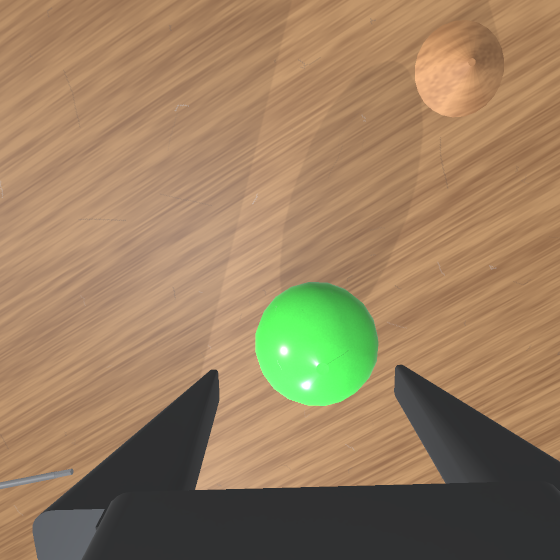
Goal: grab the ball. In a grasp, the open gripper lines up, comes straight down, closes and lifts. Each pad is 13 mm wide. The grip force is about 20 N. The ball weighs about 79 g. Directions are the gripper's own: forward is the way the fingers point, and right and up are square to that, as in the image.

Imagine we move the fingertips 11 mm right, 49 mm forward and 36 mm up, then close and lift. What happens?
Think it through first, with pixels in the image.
Open fingertips: (250, 266) and (391, 263)
Their height above the table: 42 mm
Way in: clear.
Between the pads: nothing. They close 7 mm to the side of it.
Answer: The fingers miss it, and close on air.

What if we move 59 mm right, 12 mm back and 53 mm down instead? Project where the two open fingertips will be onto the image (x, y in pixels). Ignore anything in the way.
(375, 522) and (549, 517)

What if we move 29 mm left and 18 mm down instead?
(147, 428) and (318, 423)

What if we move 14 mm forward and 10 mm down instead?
(224, 391) and (384, 387)

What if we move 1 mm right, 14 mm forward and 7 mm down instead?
(226, 382) and (386, 378)

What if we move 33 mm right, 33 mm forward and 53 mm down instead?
(301, 451) and (439, 447)

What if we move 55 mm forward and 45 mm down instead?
(237, 414) and (363, 411)

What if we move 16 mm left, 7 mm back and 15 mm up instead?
(169, 357) and (356, 352)
